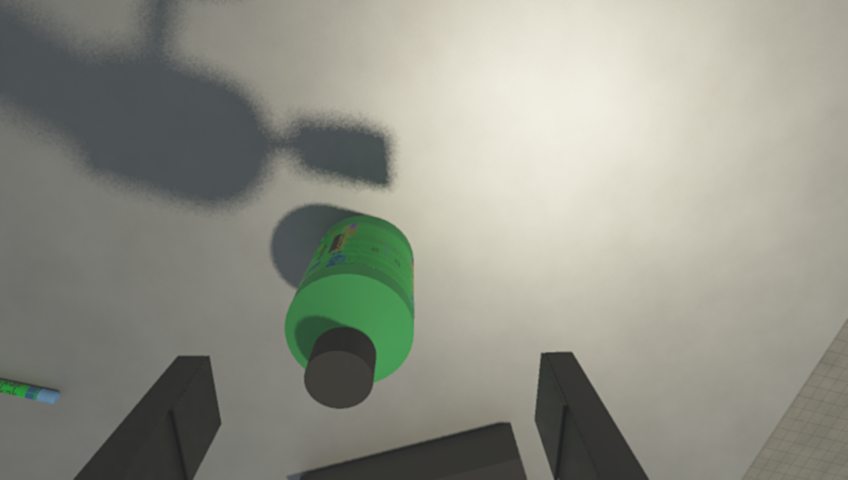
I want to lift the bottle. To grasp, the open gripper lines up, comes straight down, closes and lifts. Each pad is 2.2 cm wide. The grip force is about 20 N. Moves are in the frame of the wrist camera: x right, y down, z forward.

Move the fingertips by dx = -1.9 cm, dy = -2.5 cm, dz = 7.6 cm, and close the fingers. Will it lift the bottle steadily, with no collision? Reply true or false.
false

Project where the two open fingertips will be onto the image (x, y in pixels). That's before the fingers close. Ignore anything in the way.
(245, 275) and (450, 274)

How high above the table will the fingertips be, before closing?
10.0 cm

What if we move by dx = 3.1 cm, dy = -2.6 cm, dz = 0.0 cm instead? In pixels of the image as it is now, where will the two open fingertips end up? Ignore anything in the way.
(333, 292) and (652, 290)

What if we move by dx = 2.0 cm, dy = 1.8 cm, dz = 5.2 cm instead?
(329, 396) and (559, 393)

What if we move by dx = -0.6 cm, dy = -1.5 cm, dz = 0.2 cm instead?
(197, 331) and (514, 328)
